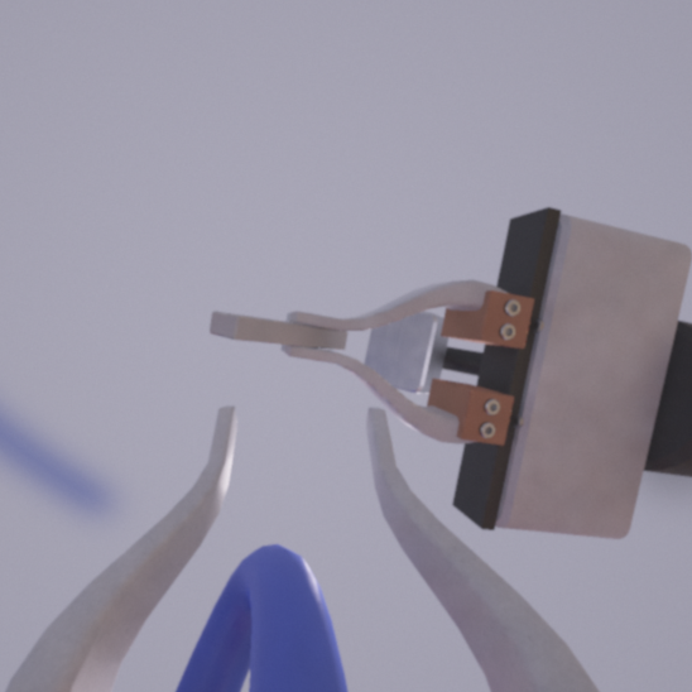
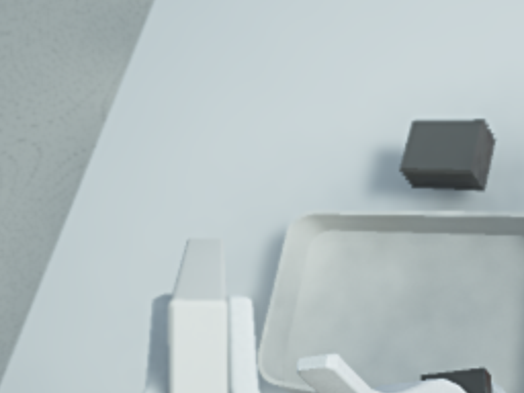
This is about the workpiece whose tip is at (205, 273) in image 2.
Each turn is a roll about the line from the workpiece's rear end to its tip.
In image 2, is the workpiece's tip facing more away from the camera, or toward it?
away
